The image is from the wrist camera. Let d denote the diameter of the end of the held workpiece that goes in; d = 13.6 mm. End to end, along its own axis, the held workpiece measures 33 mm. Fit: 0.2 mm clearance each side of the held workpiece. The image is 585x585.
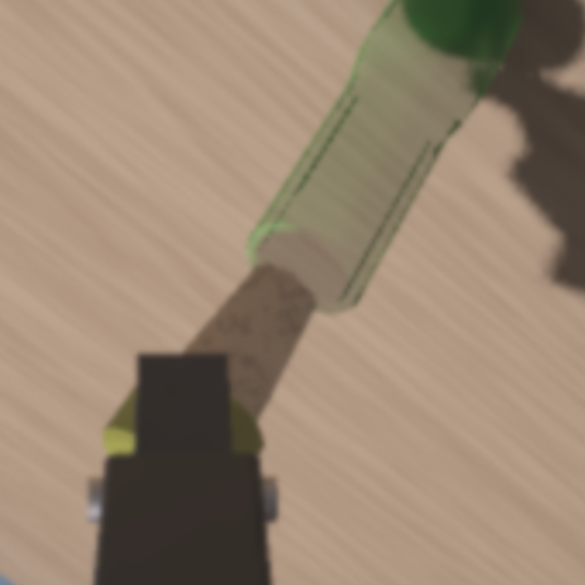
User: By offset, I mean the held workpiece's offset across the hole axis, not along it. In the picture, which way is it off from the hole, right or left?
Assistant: left
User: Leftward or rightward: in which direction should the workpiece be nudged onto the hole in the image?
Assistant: Rightward
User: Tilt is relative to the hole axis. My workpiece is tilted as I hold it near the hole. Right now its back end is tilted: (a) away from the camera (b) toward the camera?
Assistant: a
